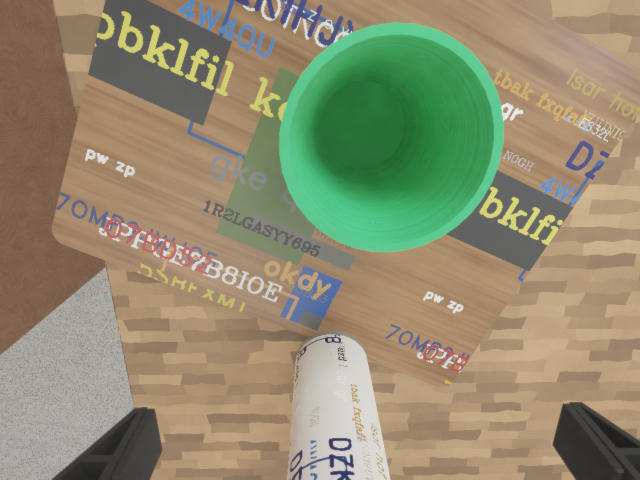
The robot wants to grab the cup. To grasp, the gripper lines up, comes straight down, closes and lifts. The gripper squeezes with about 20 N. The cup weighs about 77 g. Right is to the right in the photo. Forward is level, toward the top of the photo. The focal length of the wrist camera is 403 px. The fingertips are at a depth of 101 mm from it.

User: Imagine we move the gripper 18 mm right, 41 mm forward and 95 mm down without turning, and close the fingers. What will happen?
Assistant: It's held firmly, and lifts cleanly.
